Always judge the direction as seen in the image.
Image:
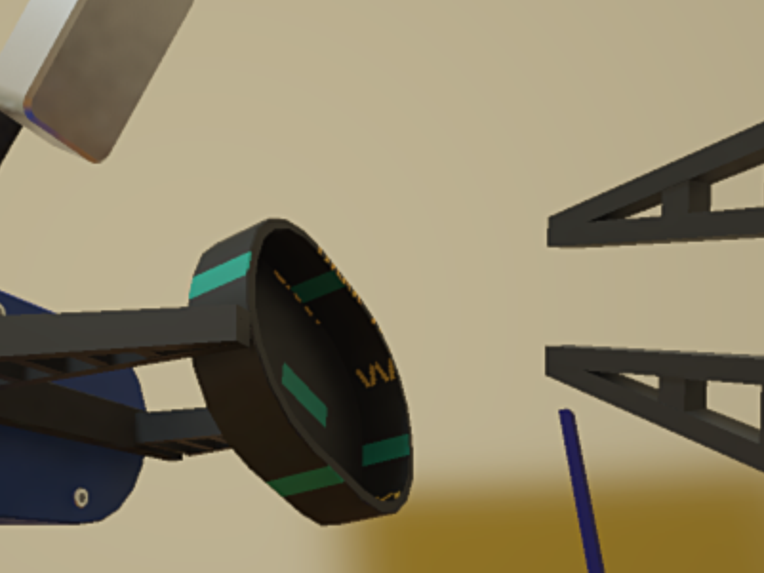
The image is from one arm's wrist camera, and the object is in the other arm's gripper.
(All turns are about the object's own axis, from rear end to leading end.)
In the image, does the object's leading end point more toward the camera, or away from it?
toward

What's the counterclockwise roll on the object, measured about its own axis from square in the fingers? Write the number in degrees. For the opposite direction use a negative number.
-24

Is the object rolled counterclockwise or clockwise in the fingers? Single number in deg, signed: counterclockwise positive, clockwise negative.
-24
